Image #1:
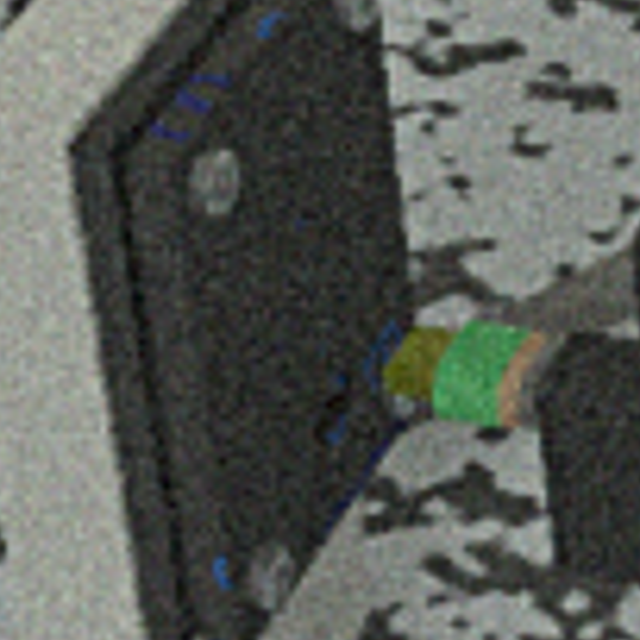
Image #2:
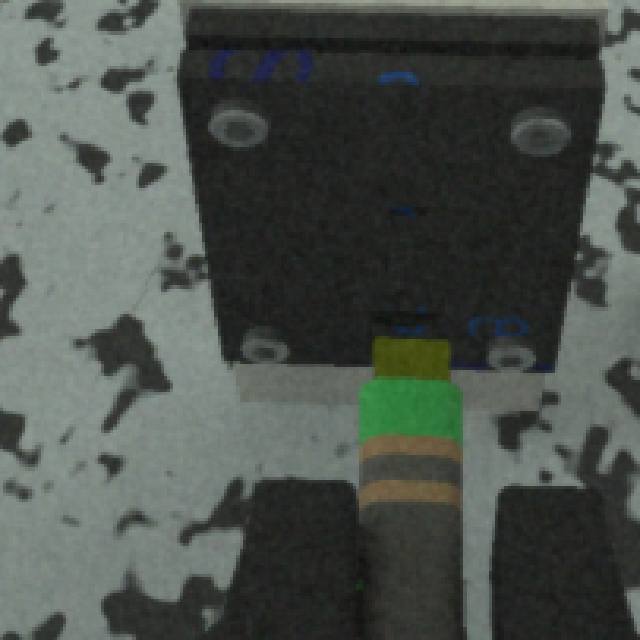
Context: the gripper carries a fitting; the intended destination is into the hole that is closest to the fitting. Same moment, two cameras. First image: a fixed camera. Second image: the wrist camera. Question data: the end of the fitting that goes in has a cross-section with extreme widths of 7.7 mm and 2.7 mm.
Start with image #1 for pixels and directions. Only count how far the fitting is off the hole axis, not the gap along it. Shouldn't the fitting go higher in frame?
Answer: No
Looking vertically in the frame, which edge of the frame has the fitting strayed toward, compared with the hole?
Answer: The top edge
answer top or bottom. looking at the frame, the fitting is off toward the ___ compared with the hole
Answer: top
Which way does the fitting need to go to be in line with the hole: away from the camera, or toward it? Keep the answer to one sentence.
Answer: It needs to go away from the camera.
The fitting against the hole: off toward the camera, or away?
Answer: toward the camera
